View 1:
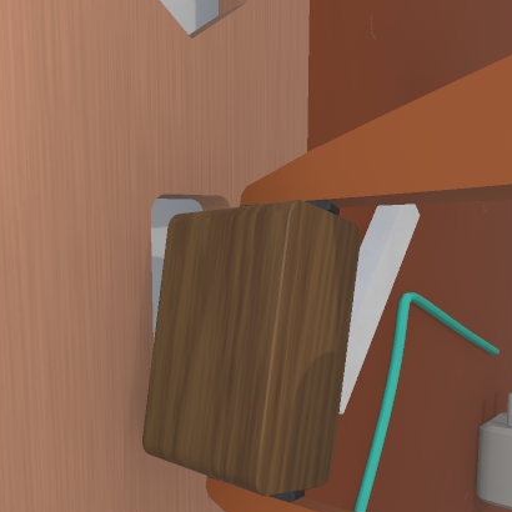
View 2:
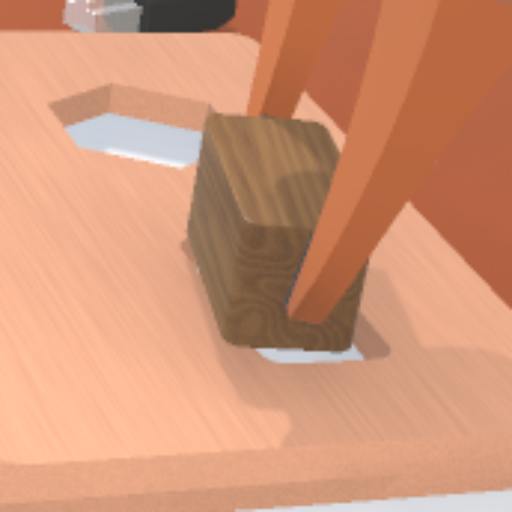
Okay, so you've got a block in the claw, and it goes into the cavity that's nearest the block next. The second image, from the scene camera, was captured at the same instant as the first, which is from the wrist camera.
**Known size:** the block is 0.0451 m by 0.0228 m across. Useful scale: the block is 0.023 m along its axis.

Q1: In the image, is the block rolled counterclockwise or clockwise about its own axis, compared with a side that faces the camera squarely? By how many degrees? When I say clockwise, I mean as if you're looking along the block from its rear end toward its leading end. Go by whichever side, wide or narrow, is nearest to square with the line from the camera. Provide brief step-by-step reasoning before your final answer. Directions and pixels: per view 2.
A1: Across its leading end, its midline runs from (203, 283) to (327, 291)
Square to the camera, that would run from (202, 276) to (329, 299)
So it's rolled about 15° counterclockwise
Answer: counterclockwise, 15°
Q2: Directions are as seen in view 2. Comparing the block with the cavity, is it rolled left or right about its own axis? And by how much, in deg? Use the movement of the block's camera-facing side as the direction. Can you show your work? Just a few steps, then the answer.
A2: Across its leading end, its midline runs from (203, 283) to (327, 291)
Matched to the cavity, that would run from (206, 290) to (324, 285)
So it's rolled about 12° left
Answer: left, 12°
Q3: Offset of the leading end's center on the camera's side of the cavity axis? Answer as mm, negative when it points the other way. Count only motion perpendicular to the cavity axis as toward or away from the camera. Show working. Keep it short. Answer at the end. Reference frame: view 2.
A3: View 2: leading end at (265, 287), cavity at (282, 296)
View 1: leading end at (193, 338), cavity at (194, 311)
Let g be the gap along the axis, d the offset away from view 2's camera, and s the offset to the right in view 2
s ≈ -3.2 mm
In view 2 it looks 0.9 mm out along the axis: 0.89 g + 0.45 d = 0.9
In view 1 it looks 5.1 mm across the axis (down is positive): -0.95 d + 0.32 s = 5.1
Solving: g = 4.3 mm, d = -6.4 mm
Answer: +6.4
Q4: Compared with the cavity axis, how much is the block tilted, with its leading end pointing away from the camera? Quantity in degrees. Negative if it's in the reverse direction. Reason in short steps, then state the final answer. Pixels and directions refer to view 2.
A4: Leading end at (265, 287)
20 mm back along its center line: (284, 186)
If it were straight, that would be at (284, 186)
The difference has a component of 0.0 px towards the camera
At about 2.35 px/mm, that's 0.0 / 2.35 = 0.0 mm
Its rear end leans asin(0.0 / 20) = 0° that way
Answer: 0
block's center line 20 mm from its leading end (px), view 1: (293, 349)
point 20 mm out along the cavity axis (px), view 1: (288, 318)
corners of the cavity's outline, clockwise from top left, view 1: (150, 193), (231, 196), (232, 411), (155, 436)
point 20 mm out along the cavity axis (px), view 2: (301, 196)
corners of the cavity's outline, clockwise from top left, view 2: (173, 238), (295, 234), (399, 357), (268, 364)
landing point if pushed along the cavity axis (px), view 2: (261, 308)
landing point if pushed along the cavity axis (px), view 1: (176, 336)
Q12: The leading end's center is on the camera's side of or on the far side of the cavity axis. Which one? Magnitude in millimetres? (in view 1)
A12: camera's side, 5.0 mm
